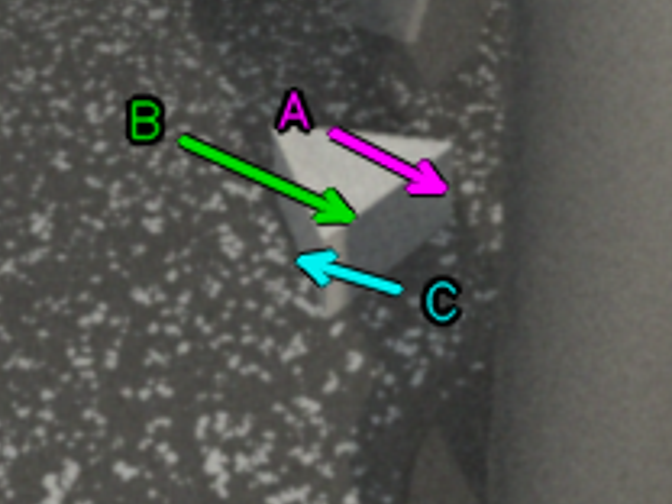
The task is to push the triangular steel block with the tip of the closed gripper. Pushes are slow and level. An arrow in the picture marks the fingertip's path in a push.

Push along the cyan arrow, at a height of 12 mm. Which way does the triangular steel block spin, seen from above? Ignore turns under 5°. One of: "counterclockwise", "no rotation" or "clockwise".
clockwise
